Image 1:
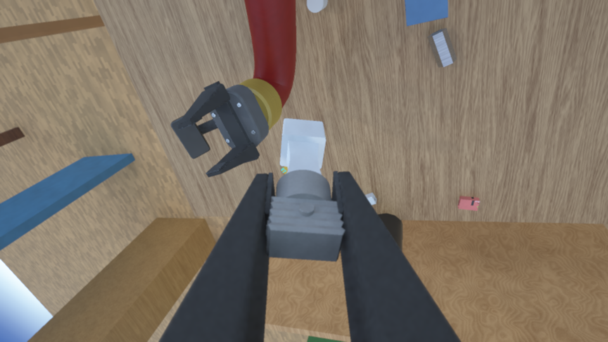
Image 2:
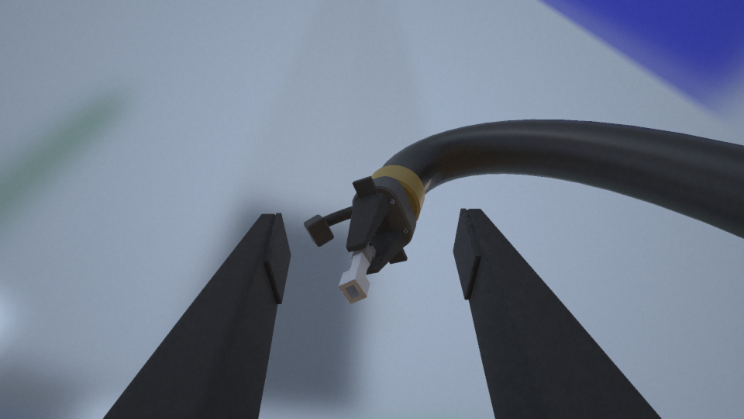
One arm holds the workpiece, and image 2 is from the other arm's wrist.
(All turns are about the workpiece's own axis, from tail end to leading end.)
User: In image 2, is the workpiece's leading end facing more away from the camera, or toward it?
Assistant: toward
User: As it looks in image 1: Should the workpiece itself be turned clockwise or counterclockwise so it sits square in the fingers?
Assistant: counterclockwise
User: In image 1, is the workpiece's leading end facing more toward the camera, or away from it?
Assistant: away
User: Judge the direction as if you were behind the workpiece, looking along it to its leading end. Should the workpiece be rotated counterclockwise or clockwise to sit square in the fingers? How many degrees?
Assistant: counterclockwise, 7°
